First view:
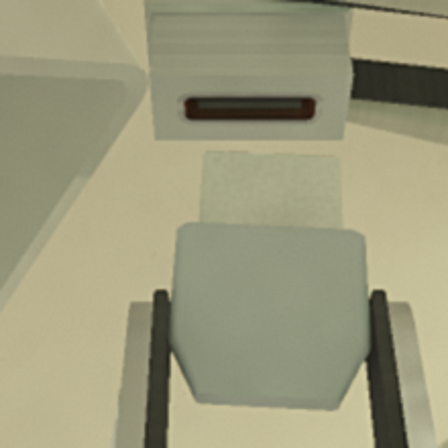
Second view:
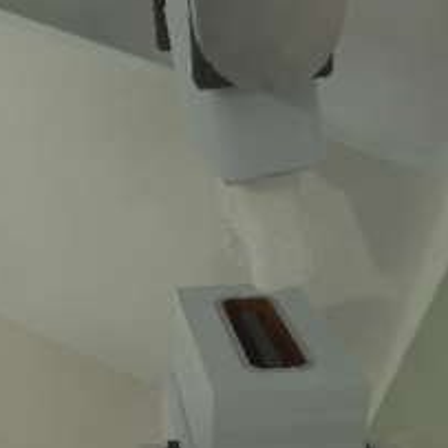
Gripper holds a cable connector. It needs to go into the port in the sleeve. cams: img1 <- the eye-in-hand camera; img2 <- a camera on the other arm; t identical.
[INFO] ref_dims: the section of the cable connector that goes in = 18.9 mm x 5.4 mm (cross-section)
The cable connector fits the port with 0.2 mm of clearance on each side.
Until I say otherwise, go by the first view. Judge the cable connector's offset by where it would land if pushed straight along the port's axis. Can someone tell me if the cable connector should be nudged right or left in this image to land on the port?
It should be nudged left.
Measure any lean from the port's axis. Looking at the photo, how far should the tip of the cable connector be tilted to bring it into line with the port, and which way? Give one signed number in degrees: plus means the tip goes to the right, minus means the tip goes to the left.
-3°
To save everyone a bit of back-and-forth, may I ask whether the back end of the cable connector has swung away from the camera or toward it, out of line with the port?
Away
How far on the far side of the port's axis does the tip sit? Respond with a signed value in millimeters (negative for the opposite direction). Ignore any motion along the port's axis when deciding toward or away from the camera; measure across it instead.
0.5
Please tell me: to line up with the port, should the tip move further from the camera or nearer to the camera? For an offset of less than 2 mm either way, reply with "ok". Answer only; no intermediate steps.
ok
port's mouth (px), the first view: [249, 108]
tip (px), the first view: [271, 160]
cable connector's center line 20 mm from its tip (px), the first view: [268, 310]
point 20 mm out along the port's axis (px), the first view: [253, 232]
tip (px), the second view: [266, 260]
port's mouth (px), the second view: [260, 330]
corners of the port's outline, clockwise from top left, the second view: [219, 299], [267, 297], [310, 366], [252, 370]
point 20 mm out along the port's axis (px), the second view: [269, 141]
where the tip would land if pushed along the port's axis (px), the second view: [263, 340]
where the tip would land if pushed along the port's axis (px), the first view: [268, 110]
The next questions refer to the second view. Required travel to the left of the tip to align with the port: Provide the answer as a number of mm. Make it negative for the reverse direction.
0.3
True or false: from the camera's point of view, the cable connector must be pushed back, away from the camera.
True
